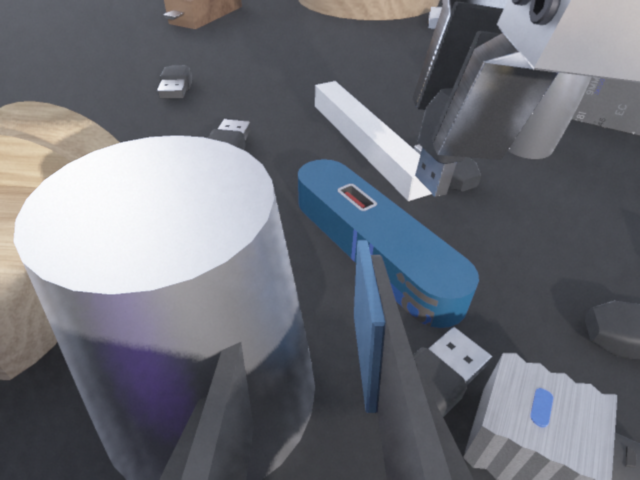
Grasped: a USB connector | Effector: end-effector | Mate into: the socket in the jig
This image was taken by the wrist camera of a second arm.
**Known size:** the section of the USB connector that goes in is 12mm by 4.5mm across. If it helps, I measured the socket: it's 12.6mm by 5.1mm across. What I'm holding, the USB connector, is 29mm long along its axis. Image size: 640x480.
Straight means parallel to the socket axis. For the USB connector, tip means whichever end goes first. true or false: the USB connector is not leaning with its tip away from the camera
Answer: true
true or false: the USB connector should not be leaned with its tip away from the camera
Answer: false
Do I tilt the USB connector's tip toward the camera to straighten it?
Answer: No.
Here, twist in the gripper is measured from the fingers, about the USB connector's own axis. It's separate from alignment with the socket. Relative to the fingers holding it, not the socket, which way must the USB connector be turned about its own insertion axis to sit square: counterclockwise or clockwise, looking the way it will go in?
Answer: Clockwise
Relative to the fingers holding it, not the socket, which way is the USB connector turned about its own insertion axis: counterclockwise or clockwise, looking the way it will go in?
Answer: Counterclockwise
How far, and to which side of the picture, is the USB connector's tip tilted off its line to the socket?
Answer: 4° to the left
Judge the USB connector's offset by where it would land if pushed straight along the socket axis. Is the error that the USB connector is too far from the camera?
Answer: No
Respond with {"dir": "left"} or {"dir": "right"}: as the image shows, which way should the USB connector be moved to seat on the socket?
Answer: {"dir": "left"}
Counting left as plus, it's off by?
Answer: -22.6 mm
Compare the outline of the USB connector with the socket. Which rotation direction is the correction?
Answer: Counterclockwise
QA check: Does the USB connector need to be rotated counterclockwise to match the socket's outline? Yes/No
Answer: Yes
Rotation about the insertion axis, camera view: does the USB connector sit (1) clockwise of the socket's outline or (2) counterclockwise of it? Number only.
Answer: 1
